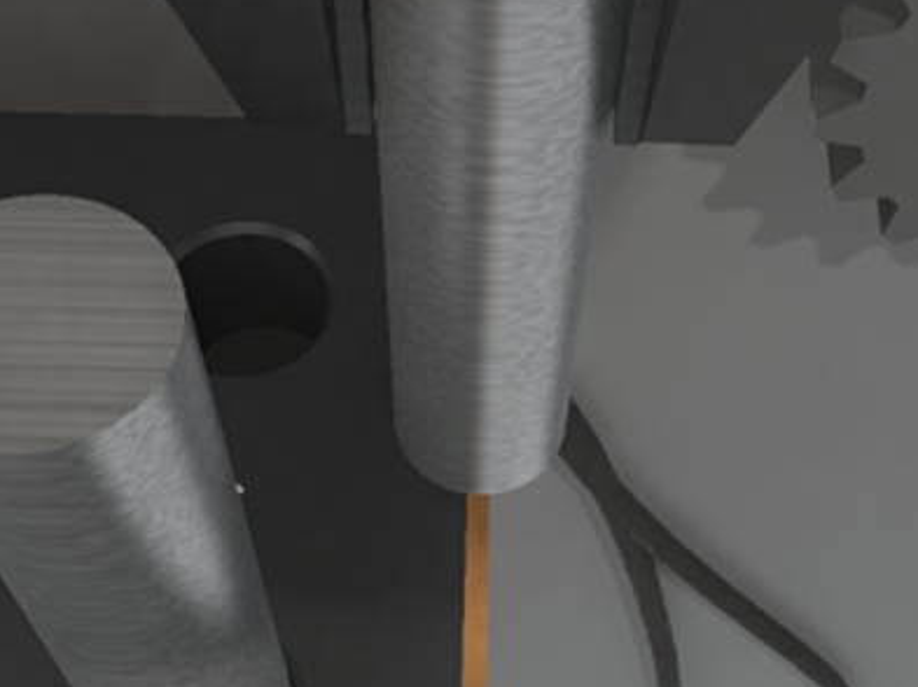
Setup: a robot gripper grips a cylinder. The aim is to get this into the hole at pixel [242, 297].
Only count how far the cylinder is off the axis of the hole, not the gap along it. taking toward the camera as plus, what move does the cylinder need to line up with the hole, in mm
-12.1 mm
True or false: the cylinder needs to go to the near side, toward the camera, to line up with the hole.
False
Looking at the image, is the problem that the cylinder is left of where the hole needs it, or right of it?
It's right of it.
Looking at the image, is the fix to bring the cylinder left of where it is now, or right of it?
The fix is to bring it left.
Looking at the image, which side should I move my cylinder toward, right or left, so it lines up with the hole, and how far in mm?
Left, 15.7 mm
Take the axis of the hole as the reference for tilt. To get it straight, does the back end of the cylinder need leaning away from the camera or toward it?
Away from the camera
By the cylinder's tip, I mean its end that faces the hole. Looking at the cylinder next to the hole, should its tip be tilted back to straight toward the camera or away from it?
Its tip should be tilted back toward the camera.
